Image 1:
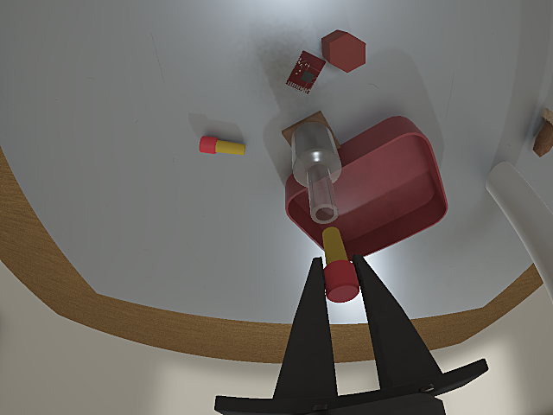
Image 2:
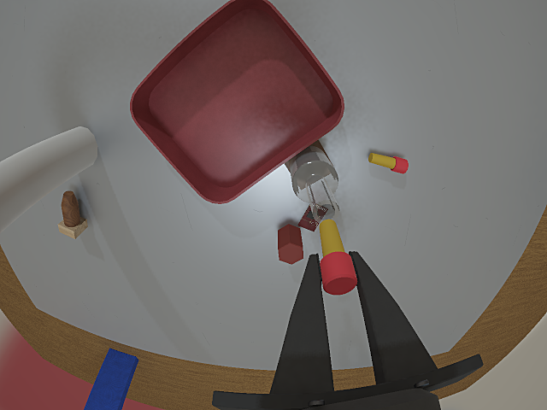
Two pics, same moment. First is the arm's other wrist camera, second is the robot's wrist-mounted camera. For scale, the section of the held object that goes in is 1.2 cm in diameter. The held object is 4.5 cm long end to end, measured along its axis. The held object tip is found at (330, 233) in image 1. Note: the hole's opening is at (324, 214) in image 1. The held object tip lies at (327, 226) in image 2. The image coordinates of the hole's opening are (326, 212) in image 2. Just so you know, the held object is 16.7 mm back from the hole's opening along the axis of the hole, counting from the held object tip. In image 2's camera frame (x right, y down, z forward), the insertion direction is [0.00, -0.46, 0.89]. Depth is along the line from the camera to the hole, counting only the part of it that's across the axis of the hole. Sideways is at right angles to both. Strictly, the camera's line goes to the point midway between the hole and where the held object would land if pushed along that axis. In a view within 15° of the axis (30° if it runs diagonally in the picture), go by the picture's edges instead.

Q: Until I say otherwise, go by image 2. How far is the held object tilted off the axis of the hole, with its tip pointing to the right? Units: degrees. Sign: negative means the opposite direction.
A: 3.3
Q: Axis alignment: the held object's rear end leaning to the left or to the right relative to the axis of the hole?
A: left
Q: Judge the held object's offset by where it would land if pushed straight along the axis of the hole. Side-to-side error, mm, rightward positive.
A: -1.9 mm
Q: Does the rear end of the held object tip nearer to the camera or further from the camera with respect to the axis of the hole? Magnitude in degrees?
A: 7.1° further
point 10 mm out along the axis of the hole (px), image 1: (326, 225)
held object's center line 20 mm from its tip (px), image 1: (336, 257)
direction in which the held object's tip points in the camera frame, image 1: [0.01, -0.57, 0.82]
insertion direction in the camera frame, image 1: [0.02, -0.68, 0.73]
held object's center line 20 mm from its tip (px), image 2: (333, 249)
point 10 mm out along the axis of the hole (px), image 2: (328, 220)
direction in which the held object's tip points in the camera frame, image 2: [0.01, -0.57, 0.82]
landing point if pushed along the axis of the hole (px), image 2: (323, 212)
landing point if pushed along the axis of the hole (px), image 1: (327, 214)
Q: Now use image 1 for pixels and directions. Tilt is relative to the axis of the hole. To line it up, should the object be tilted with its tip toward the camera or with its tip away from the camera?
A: Tilt it 7.5° with its tip toward the camera.
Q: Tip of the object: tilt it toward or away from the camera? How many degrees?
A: Toward, 7.5°
